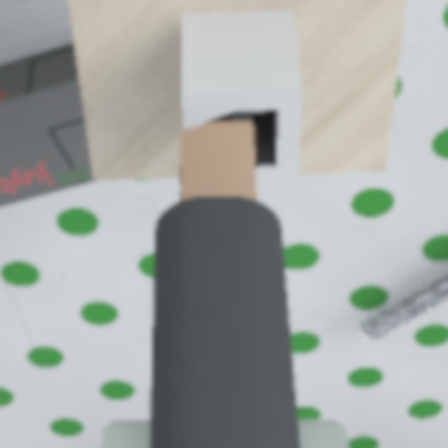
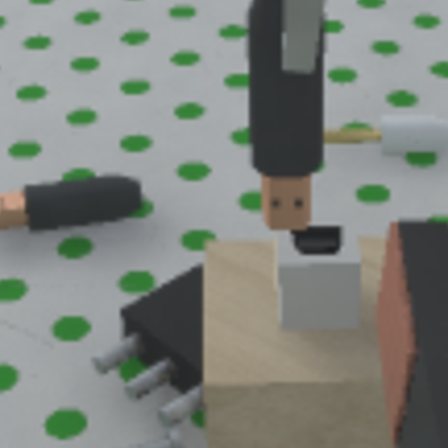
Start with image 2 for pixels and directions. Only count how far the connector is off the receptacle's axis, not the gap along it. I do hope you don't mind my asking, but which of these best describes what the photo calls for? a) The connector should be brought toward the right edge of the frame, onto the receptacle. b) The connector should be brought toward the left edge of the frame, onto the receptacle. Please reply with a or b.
a
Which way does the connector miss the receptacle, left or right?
left
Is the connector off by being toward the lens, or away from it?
Toward the lens, 3 mm.
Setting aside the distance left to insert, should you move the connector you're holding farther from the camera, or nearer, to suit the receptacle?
Farther
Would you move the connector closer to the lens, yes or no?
No
